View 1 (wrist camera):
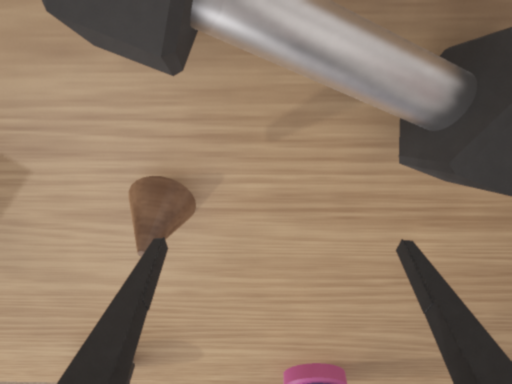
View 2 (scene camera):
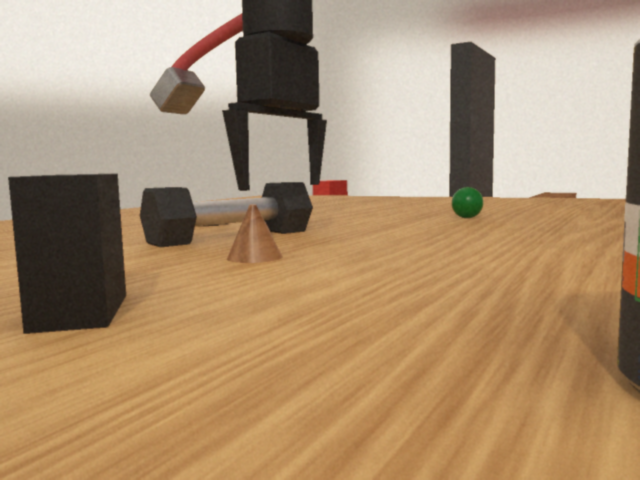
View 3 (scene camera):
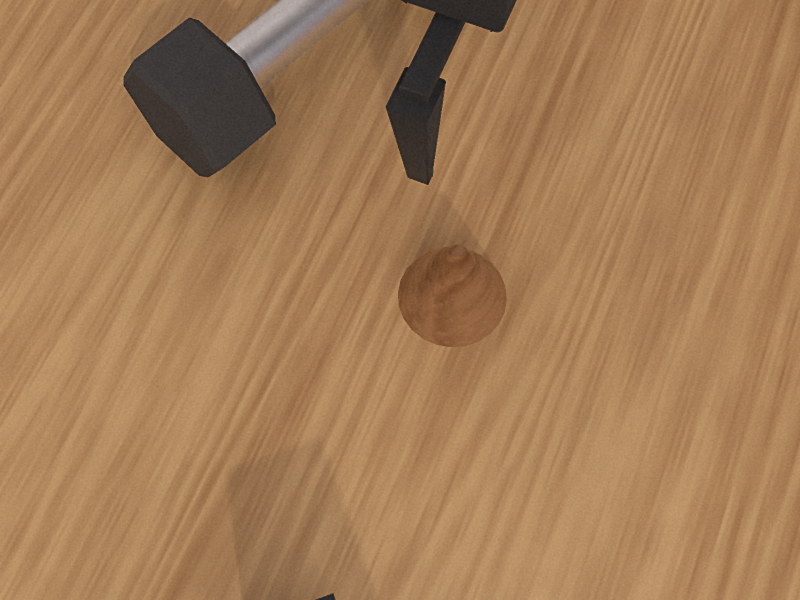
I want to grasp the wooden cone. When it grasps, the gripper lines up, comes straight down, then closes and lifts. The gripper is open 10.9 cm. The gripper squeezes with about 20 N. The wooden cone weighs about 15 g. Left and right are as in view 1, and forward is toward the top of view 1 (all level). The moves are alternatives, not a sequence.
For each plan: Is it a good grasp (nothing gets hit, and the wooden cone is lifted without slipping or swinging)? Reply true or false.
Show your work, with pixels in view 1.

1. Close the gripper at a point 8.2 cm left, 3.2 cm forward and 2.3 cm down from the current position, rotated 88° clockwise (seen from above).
Open fingertips: [39, 21] and [141, 235]
Their height above the table: 2.9 cm
Way in: a finger hits the wooden cone at [142, 252].
Answer: false

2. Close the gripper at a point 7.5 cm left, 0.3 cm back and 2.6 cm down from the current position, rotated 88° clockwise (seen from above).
Open fingertips: [103, 116] and [167, 265]
Their height above the table: 2.6 cm
Way in: clear.
The fingers overlap it by 1.6 cm from their tips.
Width at the pads: 1.9 cm
Once gripped, the pads press on it about 25° from head-on.
Weight: about 15 g
Center of mass: [157, 214], 0.1 cm horizontally from the middle of where it's gripped
The pads can hold that.
Answer: true

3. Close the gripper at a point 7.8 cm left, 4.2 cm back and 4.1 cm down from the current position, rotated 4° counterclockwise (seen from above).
Open fingertips: [83, 236] and [239, 229]
Their height above the table: 1.1 cm
Way in: clear.
The fingers overlap it by 0.6 cm from their tips.
They only catch its edge, so the first finger pushes it aside.
Answer: false

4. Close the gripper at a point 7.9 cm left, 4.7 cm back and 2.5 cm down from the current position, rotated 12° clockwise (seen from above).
Open fingertips: [65, 245] and [236, 268]
Their height above the table: 2.7 cm
Way in: clear.
Between the pads: nothing. They close 1.0 cm to the side of it.
Answer: false

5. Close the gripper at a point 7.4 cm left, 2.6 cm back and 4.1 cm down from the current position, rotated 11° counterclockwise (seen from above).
Open fingertips: [85, 227] and [242, 206]
Their height above the table: 1.2 cm
Way in: clear.
The fingers overlap it by 3.1 cm from their tips.
Width at the pads: 3.2 cm
Once gripped, the pads press on it about 25° from head-on.
Weight: about 15 g
Center of mass: [157, 214], 0.3 cm horizontally from the middle of where it's gripped
The pads can hold that.
Answer: true

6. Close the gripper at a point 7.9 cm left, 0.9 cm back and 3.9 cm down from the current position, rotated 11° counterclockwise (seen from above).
Open fingertips: [66, 211] and [233, 186]
Their height above the table: 1.3 cm
Way in: clear.
The fingers overlap it by 1.3 cm from their tips.
They meet a corner or a slope.
That's too steep for friction to hold.
Answer: false

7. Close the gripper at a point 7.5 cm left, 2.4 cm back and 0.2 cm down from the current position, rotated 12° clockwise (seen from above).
Open fingertips: [29, 253] and [239, 279]
Their height above the table: 5.1 cm
Way in: clear.
Between the pads: nothing. They close 0.8 cm short of it.
Answer: false
